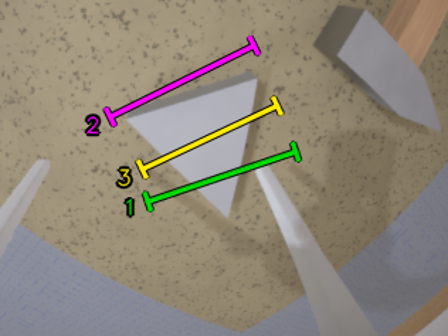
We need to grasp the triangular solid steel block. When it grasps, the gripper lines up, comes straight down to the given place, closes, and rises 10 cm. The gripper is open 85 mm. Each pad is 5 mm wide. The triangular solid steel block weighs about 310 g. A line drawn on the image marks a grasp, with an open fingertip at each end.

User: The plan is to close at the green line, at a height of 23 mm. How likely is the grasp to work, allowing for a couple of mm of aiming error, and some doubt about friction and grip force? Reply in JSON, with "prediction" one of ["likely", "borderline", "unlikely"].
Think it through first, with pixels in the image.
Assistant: Open fingertips: [147, 201] and [295, 151]
Way in: clear.
Between the pads: nothing. They close 9 mm short of it.
Answer: {"prediction": "unlikely"}
